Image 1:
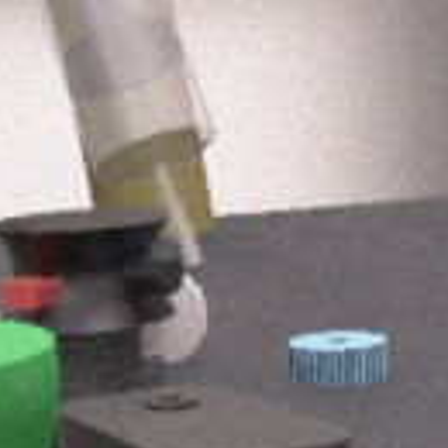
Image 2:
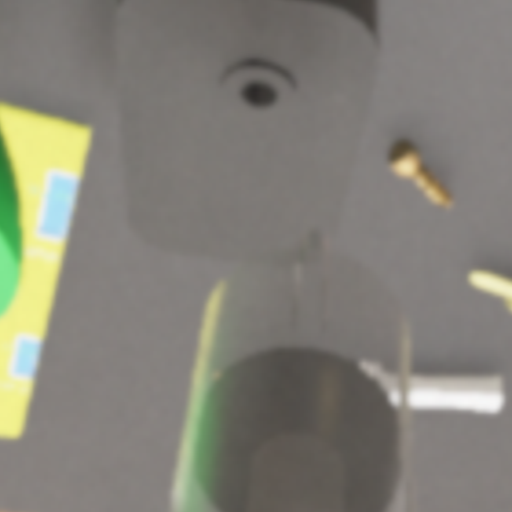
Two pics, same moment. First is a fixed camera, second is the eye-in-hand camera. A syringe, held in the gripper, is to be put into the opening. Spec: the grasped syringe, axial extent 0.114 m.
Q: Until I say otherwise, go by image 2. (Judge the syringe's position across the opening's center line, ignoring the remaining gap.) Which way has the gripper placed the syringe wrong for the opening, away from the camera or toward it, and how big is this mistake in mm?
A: Toward the camera, 1.7 mm.
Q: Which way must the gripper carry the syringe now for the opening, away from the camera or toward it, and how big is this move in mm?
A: Away from the camera, 1.7 mm.
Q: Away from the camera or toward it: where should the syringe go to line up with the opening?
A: Away from it
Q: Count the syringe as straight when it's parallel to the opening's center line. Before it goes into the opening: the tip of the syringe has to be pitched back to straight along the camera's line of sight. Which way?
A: Toward the lens
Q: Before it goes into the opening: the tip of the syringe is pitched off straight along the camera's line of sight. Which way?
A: Away from the lens
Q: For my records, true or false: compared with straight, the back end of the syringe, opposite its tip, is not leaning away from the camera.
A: True
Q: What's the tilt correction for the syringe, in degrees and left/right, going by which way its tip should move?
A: 3° left
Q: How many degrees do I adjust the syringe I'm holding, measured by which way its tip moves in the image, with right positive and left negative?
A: -3°
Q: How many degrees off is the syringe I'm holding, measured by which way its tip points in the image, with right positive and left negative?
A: 3°
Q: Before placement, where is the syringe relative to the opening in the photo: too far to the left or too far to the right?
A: It's too far to the right.
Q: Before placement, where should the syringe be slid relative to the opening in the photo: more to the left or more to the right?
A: It should be slid more to the left.
